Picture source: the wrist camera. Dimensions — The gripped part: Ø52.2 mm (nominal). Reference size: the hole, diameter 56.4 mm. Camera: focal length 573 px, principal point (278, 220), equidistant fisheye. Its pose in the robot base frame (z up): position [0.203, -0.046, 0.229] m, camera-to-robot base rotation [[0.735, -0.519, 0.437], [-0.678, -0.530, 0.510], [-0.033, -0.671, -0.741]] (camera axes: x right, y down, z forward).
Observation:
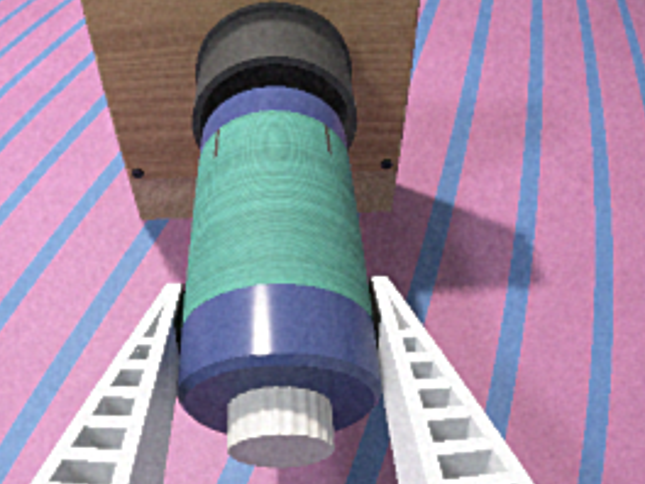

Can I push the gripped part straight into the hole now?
Yes. It's lined up and straight, so guide it straight in.
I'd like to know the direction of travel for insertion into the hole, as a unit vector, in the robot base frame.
[0.67, 0.75, 0.00]
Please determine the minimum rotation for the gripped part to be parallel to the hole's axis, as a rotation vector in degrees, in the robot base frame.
[0, 0, 0]
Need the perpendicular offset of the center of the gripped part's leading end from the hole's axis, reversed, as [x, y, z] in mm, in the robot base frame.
[0.3, -0.3, 0.0]
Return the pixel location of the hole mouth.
(274, 126)
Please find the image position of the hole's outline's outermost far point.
(275, 180)
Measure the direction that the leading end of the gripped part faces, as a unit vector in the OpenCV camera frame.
[-0.02, -0.74, 0.67]
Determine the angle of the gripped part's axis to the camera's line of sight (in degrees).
40.2
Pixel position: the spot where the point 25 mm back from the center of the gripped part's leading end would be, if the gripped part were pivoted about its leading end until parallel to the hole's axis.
(274, 190)
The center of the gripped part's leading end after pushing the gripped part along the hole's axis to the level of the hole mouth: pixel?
(273, 127)
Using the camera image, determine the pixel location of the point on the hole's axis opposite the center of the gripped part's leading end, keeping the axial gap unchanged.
(274, 142)
